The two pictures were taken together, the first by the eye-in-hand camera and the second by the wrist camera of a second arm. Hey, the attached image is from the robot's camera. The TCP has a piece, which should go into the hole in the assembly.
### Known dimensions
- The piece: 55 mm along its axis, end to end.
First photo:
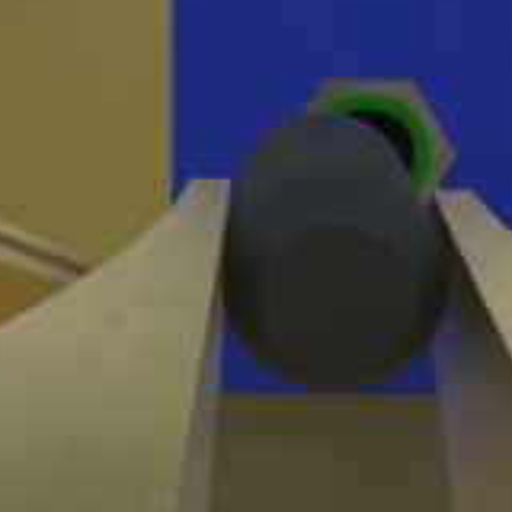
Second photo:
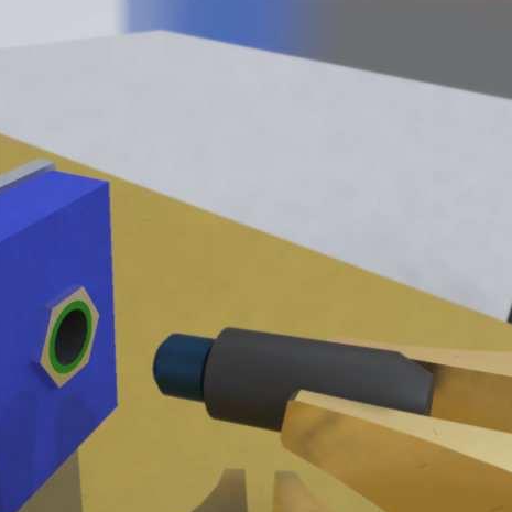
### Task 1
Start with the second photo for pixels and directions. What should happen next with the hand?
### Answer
Swing the piece's rear end 6 degrees toward the bottom of the picture and 4 degrees away from the viewer, pivoting on its leading end. Shift the piece 9.3 mm away from the viewer. Then push it straight in.
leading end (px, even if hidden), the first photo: x=320, y=176
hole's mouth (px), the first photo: x=367, y=155
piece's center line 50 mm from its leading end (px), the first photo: x=335, y=285
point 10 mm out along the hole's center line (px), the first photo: x=371, y=176
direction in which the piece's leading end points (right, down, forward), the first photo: [0.02, -0.03, 1.00]
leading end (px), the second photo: x=163, y=362
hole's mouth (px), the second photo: x=71, y=337
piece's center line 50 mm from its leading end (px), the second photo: x=399, y=403
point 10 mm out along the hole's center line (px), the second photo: x=107, y=347
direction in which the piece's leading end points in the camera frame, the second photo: [-0.92, -0.15, 0.37]
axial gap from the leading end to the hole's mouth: 28.4 mm
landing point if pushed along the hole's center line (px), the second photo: x=51, y=330
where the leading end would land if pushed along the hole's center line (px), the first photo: x=316, y=116
